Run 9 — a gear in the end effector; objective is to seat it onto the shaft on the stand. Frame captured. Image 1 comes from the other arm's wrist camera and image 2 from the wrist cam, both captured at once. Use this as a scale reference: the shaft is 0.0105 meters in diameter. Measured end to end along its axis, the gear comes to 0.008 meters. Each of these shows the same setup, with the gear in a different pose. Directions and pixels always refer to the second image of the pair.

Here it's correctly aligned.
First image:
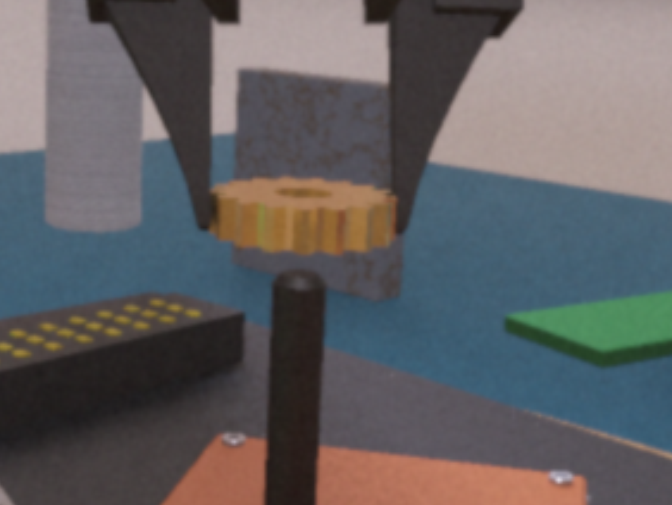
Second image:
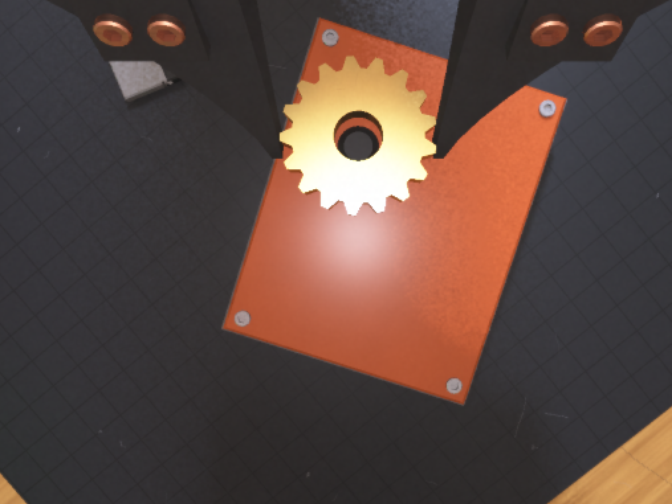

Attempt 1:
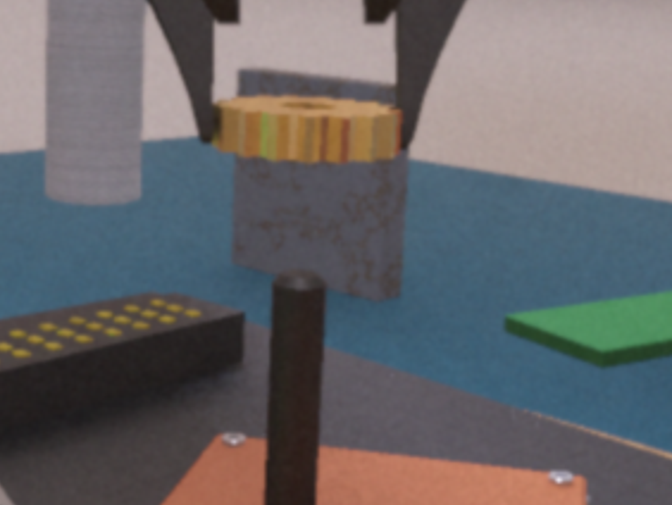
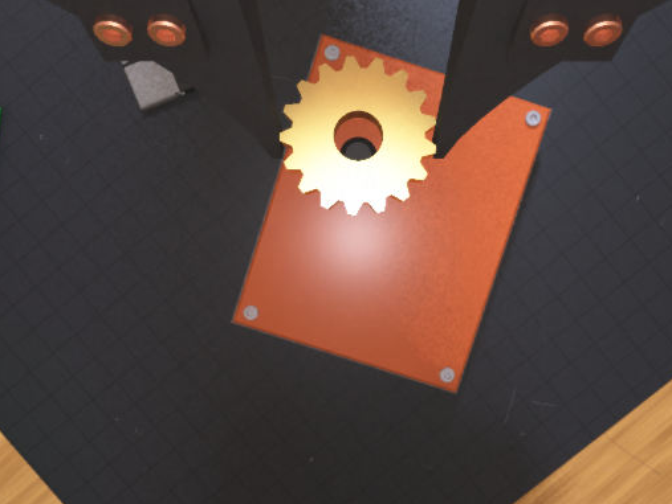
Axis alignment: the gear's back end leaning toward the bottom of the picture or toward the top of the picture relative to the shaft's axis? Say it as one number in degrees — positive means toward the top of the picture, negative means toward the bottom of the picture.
0

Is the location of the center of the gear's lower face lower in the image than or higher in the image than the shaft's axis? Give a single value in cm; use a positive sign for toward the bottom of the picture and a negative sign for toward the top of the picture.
-0.01

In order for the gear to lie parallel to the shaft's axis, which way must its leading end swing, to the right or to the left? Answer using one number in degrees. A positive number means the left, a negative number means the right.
0

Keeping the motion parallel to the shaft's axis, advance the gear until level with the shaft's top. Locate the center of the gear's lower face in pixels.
(358, 155)
